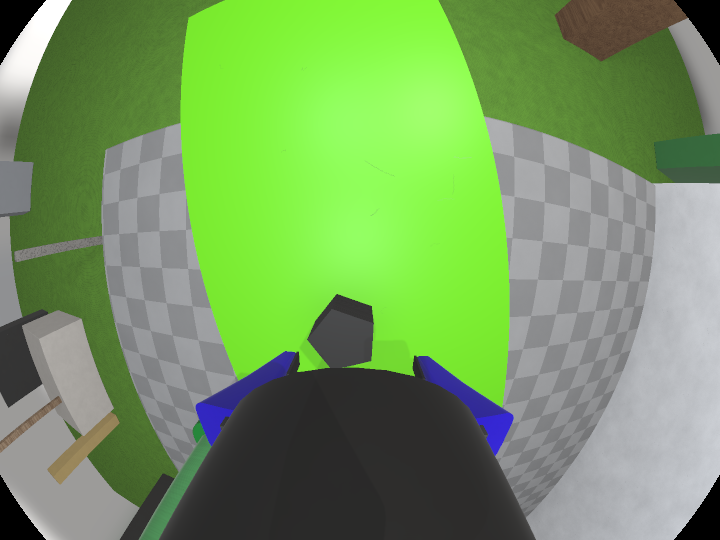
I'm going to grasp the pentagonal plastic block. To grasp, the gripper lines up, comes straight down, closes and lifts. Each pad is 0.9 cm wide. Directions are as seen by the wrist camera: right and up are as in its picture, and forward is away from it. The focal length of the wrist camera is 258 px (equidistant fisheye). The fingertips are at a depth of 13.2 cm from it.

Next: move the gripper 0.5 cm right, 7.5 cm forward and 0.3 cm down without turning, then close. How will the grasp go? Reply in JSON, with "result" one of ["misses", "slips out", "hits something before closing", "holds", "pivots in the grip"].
{"result": "hits something before closing"}

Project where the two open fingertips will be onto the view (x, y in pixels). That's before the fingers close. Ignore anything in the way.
[325, 332] and [400, 334]
